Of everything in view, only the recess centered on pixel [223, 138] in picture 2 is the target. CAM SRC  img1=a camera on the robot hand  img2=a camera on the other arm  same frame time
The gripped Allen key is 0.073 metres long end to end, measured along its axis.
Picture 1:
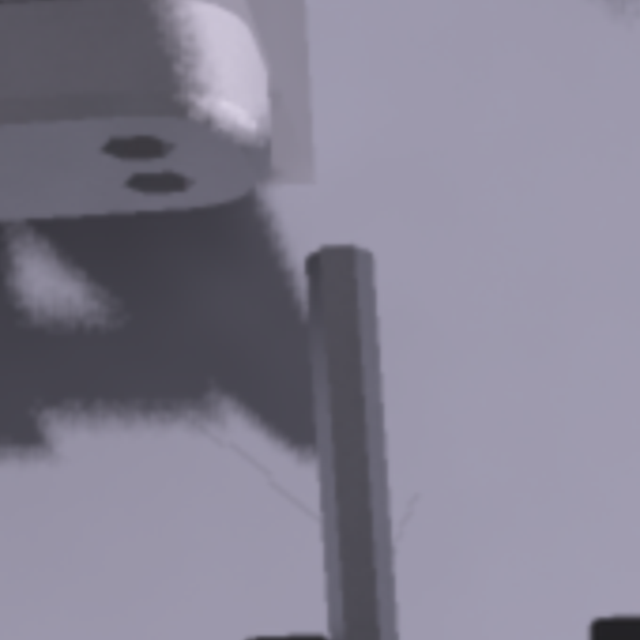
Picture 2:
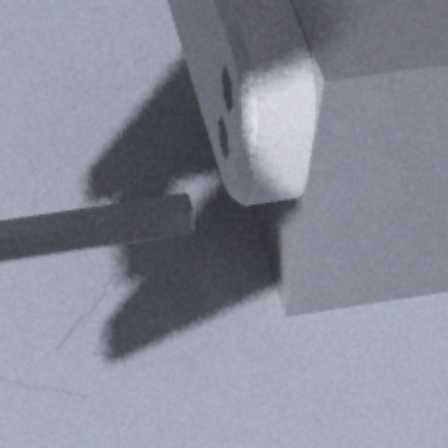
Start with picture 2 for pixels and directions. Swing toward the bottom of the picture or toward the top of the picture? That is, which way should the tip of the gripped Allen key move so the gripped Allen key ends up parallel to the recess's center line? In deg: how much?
0 deg

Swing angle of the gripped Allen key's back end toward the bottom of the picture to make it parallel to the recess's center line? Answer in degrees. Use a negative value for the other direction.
0

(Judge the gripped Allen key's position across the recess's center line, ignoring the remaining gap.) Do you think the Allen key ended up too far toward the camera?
Yes

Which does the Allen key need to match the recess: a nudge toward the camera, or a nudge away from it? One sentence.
It needs a nudge away from the camera.
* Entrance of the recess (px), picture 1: (159, 183)
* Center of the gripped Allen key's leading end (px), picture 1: (338, 252)
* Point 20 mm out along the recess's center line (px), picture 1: (168, 362)
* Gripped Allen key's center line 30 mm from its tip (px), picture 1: (356, 530)
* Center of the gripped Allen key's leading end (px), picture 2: (190, 213)
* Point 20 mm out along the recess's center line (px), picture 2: (110, 153)
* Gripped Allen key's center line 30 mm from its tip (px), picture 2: (5, 241)
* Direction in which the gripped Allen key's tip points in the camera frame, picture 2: [0.98, -0.16, 0.13]
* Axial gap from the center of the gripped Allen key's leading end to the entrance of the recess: 10 mm
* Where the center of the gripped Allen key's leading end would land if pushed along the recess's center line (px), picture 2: (252, 204)
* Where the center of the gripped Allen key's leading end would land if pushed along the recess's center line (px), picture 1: (333, 157)
